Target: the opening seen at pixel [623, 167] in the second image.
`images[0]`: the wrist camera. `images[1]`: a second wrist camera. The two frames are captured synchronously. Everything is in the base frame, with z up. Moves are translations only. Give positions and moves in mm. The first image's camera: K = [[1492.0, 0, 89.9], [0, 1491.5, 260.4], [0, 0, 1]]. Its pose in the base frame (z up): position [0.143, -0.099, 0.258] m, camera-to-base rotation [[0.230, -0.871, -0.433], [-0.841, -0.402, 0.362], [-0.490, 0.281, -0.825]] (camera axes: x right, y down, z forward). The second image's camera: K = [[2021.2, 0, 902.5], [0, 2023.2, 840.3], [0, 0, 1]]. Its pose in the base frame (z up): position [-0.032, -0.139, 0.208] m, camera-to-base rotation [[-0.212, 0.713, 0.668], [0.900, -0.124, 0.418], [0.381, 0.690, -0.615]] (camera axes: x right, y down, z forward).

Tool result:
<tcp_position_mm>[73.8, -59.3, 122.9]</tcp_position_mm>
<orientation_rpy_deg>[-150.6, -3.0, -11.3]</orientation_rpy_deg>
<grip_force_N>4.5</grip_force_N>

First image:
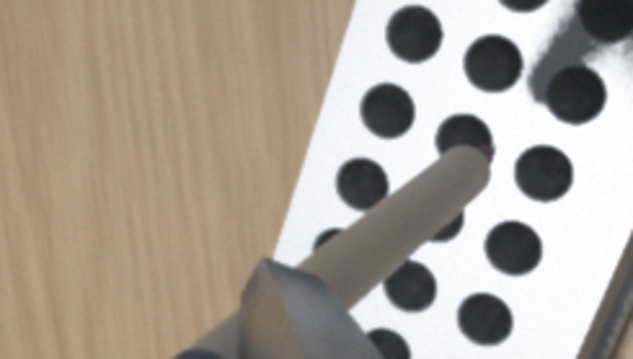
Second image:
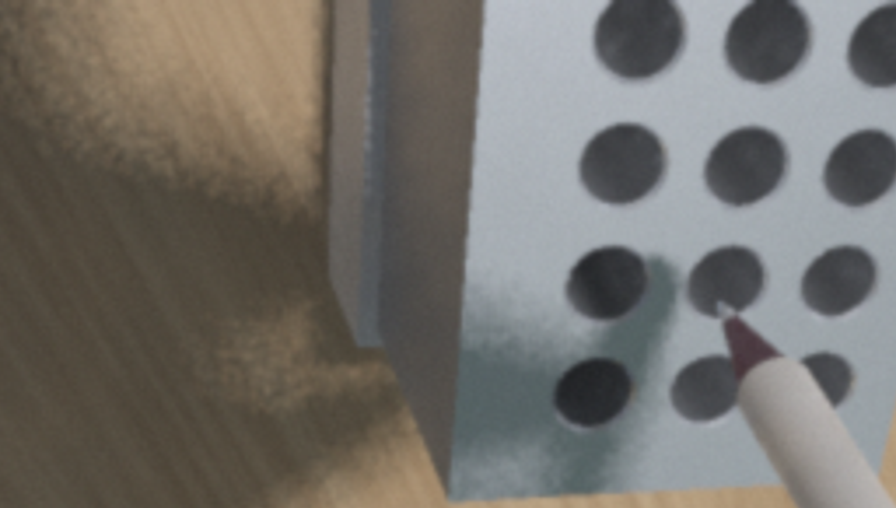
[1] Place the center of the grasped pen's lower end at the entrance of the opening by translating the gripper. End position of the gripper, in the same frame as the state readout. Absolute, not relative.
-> [67.4, -65.3, 105.9]

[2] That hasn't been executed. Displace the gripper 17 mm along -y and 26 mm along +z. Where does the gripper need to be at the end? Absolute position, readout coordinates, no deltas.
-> [73.8, -76.3, 148.9]

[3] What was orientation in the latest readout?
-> [-150.6, -3.0, -11.3]
